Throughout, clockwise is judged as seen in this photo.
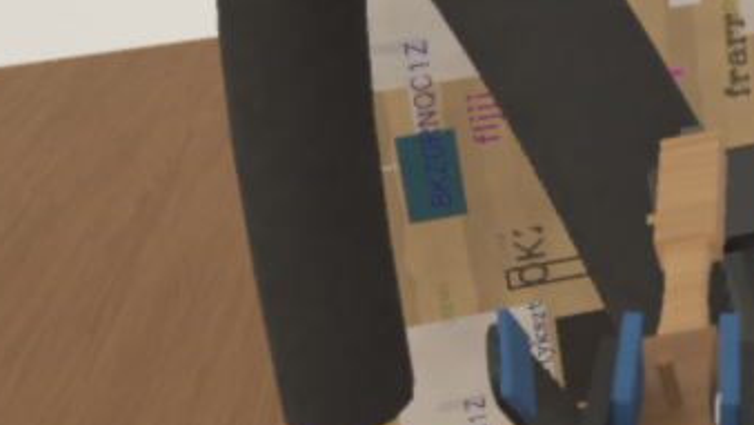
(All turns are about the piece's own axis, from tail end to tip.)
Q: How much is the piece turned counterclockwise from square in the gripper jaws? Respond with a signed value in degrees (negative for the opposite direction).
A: 13
